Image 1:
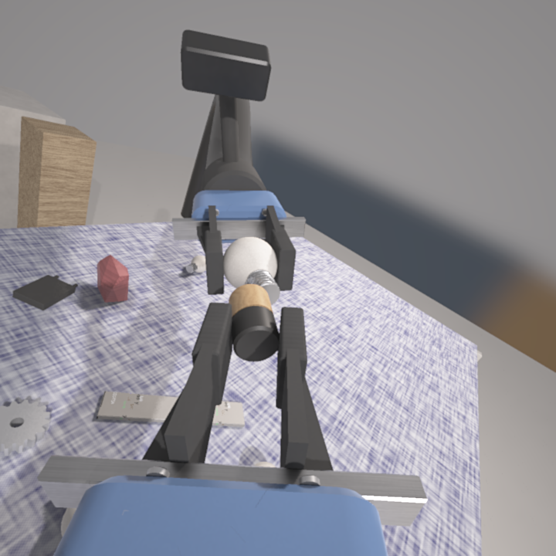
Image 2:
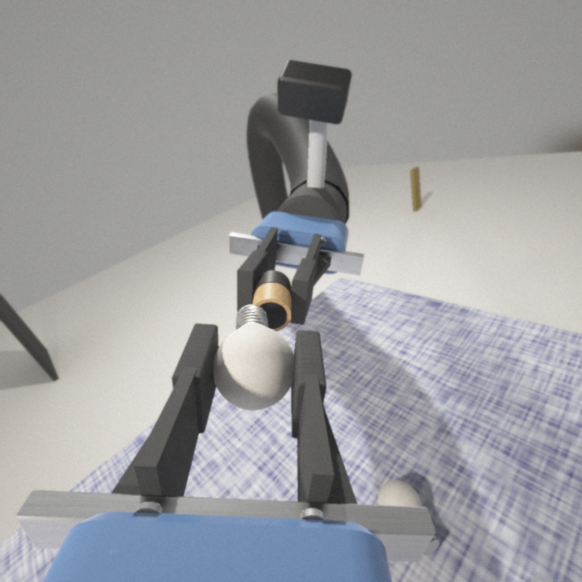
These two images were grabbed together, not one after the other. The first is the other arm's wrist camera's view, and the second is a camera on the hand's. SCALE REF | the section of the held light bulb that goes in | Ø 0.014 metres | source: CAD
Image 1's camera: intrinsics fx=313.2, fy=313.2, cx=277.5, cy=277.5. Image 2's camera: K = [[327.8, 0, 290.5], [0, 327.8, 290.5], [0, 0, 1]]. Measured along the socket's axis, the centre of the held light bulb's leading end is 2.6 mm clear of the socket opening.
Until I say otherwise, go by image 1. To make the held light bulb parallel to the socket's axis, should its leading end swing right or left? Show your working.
Leading end at (267, 295)
30 mm back along its center line: (250, 265)
If it were straight, that would be at (258, 264)
The difference has a component of 7.7 px left
At about 1.83 px/mm, that's 7.7 / 1.83 = 4.2 mm
Its rear end leans asin(4.2 / 30) = 8° that way, so its leading end points right
Answer: Left
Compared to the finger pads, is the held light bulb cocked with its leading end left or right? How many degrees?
8 degrees right
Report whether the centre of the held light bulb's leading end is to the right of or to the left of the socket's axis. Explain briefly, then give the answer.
Leading end at (267, 295), socket at (248, 301)
Gap along the axis ≈ 2.6 mm
Pushed straight in, it lands at (267, 299)
Its miss has a component of 19.0 px right
Scale that way ≈ 2.18 px/mm
Offset = 19.0 / 2.18 = 8.7 mm
Answer: Right
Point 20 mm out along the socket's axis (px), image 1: (244, 278)
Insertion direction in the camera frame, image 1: [0.19, 0.52, -0.83]
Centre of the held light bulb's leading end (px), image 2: (251, 316)
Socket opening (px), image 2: (271, 315)
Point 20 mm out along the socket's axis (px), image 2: (268, 343)
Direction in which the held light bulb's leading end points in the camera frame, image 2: [-0.14, -0.52, 0.84]
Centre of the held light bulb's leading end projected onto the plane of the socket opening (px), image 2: (251, 313)
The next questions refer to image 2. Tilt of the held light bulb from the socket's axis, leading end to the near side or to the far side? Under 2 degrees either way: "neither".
neither
